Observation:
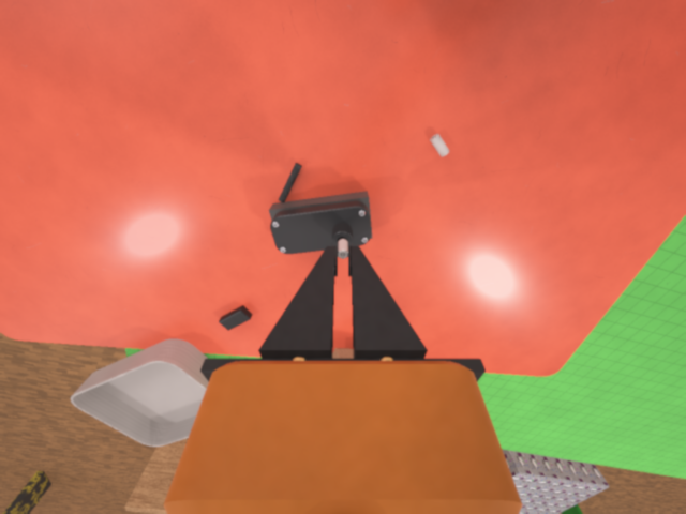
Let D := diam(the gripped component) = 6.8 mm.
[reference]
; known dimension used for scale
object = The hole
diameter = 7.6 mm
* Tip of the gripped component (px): (342, 243)
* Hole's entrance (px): (342, 241)
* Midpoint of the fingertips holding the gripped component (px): (343, 250)
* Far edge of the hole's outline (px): (342, 246)
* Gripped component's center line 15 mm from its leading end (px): (342, 254)
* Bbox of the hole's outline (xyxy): [336, 236, 347, 246]
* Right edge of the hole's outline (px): (347, 241)
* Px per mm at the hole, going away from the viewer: 1.3
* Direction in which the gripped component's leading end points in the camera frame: [0.00, -0.51, 0.86]
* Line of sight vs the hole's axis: 27°
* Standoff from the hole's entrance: 4.0 mm
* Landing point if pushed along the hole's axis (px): (342, 240)
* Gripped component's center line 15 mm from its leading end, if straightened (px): (342, 254)

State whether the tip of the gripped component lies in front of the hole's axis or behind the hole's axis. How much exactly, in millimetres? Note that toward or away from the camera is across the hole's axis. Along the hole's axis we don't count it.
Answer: In front, 0.8 mm

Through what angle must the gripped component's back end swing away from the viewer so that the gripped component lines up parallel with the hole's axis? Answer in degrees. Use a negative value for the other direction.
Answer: 0

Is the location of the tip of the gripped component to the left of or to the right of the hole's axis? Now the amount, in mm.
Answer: Right, 0.5 mm
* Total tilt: 0°
